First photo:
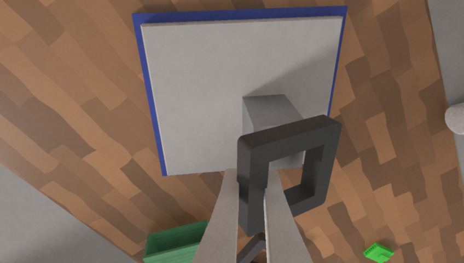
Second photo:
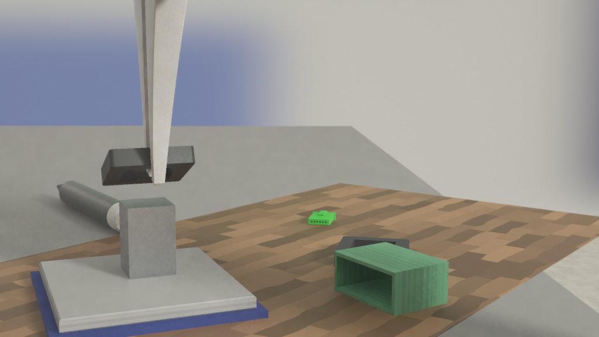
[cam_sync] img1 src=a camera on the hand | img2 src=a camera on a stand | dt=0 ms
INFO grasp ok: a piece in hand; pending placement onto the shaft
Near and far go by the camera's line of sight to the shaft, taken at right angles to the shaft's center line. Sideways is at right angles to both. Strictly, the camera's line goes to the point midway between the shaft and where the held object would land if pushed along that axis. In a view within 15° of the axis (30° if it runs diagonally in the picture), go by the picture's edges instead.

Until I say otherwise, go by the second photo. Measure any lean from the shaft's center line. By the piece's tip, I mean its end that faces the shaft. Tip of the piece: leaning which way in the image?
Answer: Right

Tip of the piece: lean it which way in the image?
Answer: Left

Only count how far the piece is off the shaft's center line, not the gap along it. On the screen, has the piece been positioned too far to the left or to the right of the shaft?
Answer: It has been positioned too far to the right.

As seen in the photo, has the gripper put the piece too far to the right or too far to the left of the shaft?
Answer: It has put it too far to the right.

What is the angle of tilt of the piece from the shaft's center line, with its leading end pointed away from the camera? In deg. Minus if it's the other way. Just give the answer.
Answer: -22

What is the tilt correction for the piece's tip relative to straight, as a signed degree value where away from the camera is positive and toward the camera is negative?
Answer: +22°

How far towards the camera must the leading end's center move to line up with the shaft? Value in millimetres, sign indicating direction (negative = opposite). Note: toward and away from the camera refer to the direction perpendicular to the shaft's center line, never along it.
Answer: -3.3

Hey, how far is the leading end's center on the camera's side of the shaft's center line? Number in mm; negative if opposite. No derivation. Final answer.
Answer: 3.3
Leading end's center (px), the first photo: (280, 168)
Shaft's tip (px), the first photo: (279, 148)
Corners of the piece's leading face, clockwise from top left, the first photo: (236, 136), (325, 113), (310, 191), (235, 222)
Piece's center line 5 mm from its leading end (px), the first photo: (288, 175)
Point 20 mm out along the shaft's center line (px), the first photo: (292, 176)
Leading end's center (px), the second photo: (147, 174)
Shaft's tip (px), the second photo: (146, 202)
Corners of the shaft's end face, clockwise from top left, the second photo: (119, 200), (164, 197), (175, 205), (127, 208)
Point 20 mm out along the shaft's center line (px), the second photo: (145, 162)
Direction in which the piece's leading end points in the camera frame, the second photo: [0.13, 0.97, -0.20]
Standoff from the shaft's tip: 14.5 mm
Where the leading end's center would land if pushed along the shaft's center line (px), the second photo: (148, 203)
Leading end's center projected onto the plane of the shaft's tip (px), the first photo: (271, 149)
